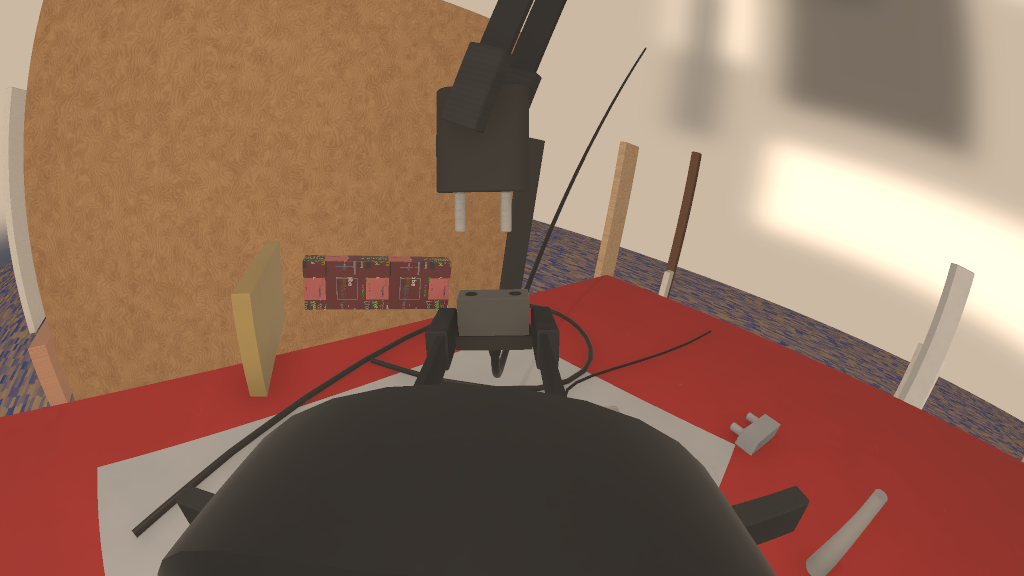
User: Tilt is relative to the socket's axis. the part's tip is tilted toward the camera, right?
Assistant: yes

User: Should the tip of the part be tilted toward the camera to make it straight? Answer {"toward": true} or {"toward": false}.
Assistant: {"toward": false}

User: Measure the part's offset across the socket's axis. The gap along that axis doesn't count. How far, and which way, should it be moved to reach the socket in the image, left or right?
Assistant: 3.6 mm right

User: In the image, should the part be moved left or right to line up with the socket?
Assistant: Right
